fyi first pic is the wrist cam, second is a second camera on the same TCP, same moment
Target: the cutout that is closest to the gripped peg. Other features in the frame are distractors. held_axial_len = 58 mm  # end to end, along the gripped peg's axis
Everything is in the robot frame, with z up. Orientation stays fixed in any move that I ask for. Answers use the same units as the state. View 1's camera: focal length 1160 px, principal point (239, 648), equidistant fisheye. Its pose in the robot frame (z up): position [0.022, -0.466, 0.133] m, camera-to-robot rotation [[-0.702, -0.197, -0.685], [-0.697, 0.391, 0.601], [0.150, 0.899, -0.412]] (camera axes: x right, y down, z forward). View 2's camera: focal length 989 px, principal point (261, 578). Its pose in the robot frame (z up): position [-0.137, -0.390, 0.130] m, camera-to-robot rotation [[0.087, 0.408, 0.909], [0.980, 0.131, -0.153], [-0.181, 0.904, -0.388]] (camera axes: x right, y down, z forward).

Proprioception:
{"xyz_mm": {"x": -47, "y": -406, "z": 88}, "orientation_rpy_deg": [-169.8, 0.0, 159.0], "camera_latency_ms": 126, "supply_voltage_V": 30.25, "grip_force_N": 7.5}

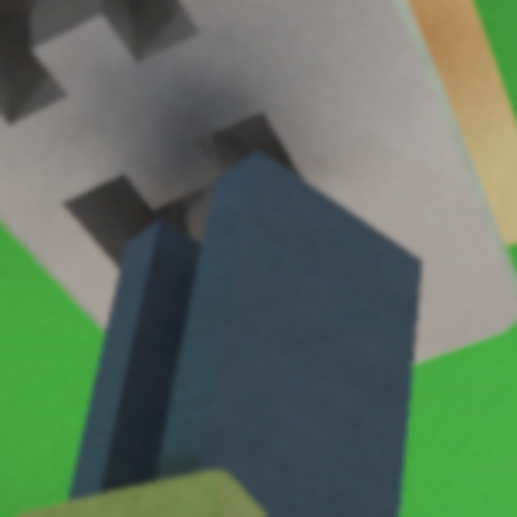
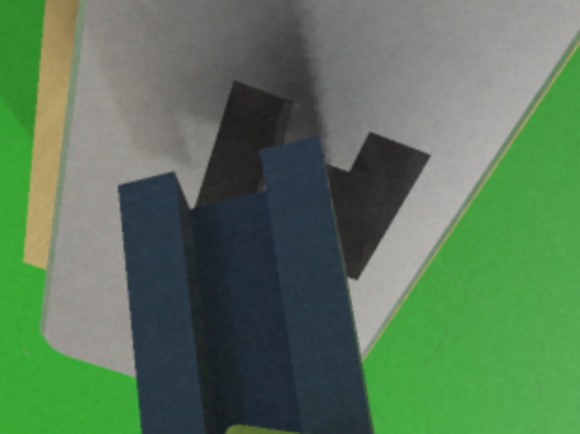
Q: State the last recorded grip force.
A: 7.5 N
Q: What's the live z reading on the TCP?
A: 88
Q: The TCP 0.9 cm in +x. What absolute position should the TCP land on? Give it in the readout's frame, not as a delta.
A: {"x": -38, "y": -406, "z": 88}
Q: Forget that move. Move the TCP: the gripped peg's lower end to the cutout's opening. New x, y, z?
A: {"x": -45, "y": -400, "z": 80}
